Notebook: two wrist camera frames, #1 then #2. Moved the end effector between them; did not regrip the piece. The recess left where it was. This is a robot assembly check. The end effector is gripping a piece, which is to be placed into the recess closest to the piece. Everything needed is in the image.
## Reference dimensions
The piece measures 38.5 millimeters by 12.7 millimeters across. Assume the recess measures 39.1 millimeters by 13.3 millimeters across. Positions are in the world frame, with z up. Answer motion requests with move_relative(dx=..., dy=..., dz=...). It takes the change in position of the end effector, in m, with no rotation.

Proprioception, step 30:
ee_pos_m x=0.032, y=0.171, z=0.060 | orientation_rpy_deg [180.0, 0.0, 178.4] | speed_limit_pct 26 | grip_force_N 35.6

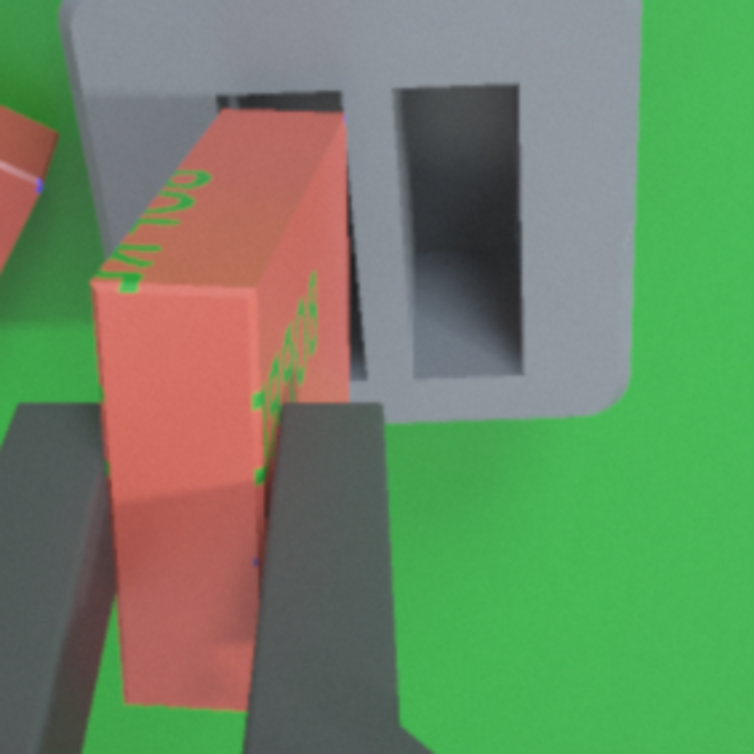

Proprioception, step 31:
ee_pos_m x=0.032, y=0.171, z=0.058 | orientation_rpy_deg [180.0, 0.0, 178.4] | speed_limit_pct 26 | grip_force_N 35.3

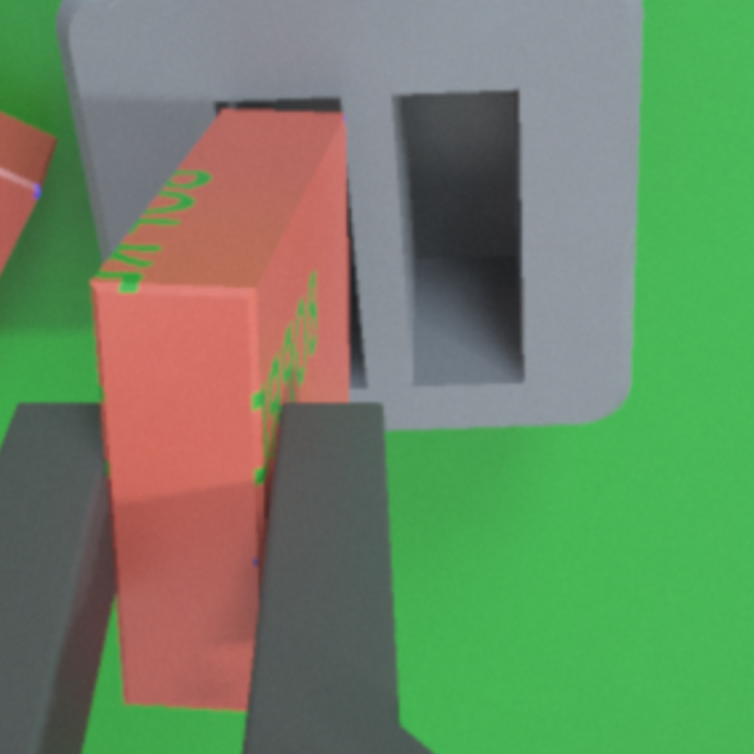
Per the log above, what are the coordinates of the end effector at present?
x=0.032, y=0.171, z=0.058

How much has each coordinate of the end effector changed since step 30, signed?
x=0.000, y=0.000, z=-0.002

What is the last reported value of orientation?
[180.0, 0.0, 178.4]
